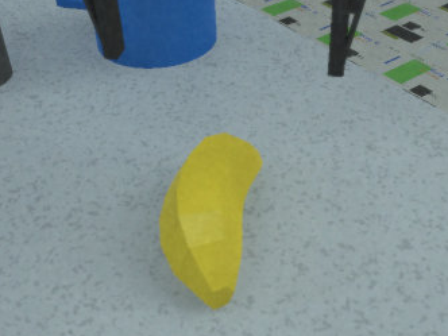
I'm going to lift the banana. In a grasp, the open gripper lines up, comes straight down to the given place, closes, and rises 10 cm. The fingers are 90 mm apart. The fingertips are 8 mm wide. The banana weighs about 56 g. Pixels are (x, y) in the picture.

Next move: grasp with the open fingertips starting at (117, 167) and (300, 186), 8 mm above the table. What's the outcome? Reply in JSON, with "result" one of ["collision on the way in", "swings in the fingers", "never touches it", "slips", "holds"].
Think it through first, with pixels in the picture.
Way in: clear.
The fingers overlap it by 22 mm from their tips.
Width at the pads: 34 mm
Once gripped, the pads press on it head-on.
Weight: about 56 g
Center of mass: (211, 201), 24 mm horizontally from the middle of where it's gripped
The pads can hold that.
Answer: {"result": "holds"}
